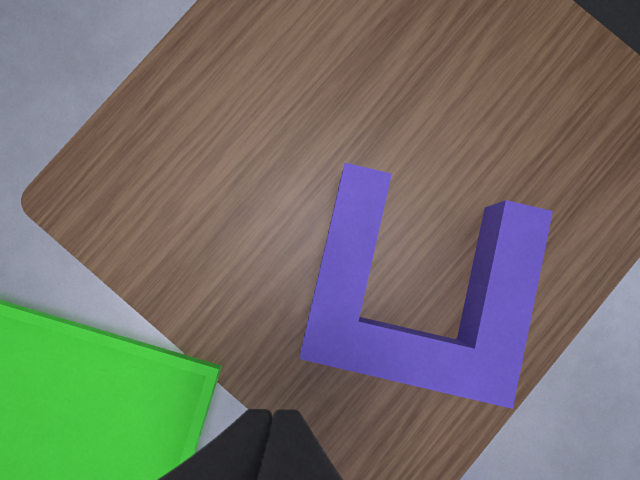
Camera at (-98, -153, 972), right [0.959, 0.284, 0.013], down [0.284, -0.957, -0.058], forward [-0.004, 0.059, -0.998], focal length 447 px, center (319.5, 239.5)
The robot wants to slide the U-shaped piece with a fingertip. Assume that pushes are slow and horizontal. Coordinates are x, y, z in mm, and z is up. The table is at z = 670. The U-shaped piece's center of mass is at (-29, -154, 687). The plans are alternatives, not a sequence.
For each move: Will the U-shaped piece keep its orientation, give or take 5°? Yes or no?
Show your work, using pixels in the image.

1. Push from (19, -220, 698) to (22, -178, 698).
Center of mass: (417, 298)
Path: (469, 427) to (491, 361)
Looking along the push, its line passes 52 mm right of the center of mass.
Pushing on the right turns it counterclockwise.
Answer: No

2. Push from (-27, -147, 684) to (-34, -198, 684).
Center of mass: (417, 298)
Path: (423, 288) to (389, 362)
Looking along the push, its line passes 1 mm left of the center of mass.
That leaves almost no lever to turn it.
Answer: Yes
